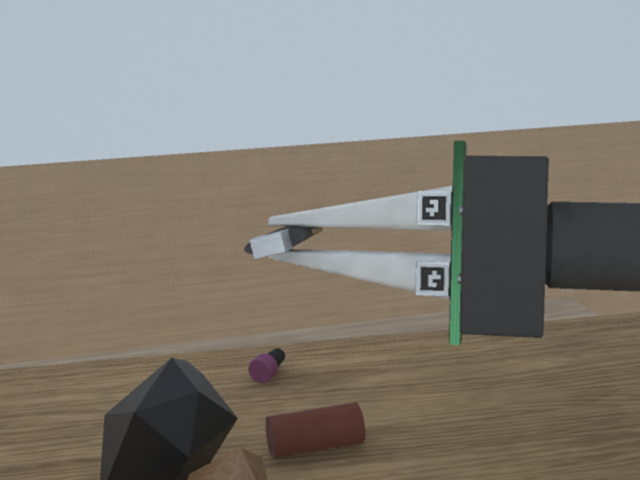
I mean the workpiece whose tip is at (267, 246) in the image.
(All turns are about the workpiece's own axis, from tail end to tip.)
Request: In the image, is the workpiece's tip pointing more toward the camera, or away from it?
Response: toward
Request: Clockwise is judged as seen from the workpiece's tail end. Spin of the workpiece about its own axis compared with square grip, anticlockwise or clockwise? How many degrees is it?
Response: 15.0° clockwise
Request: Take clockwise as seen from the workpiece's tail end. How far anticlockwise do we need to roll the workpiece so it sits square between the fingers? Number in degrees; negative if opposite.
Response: 15.0
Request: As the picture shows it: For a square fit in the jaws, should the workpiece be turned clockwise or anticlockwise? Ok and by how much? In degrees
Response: 15.0° clockwise
